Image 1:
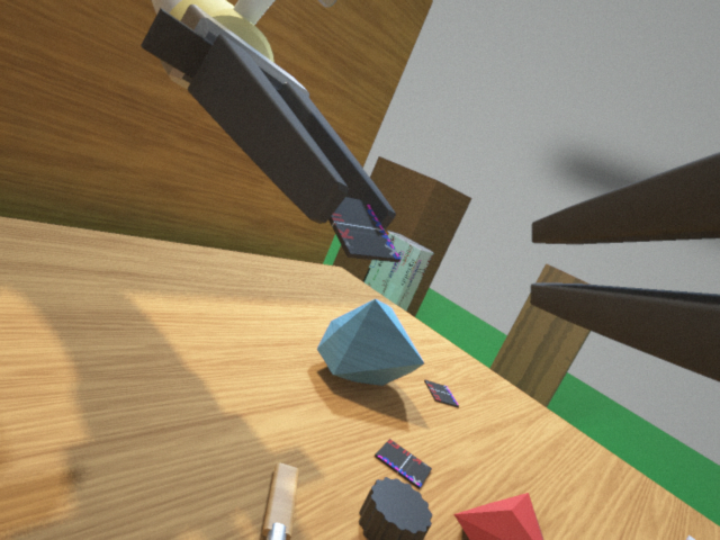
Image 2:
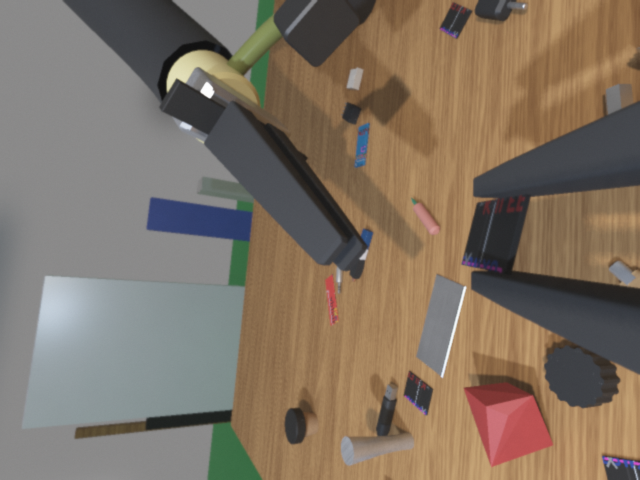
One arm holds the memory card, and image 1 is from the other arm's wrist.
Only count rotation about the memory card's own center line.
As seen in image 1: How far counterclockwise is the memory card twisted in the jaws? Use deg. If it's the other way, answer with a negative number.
13.4
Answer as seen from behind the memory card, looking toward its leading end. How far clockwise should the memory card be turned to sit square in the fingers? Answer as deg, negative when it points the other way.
-13.4
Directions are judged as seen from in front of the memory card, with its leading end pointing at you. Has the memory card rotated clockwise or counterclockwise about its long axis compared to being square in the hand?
counterclockwise
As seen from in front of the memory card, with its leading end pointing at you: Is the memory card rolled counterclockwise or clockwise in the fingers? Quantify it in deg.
counterclockwise, 13.4 degrees
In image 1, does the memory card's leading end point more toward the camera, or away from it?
toward
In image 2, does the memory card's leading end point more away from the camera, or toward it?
away
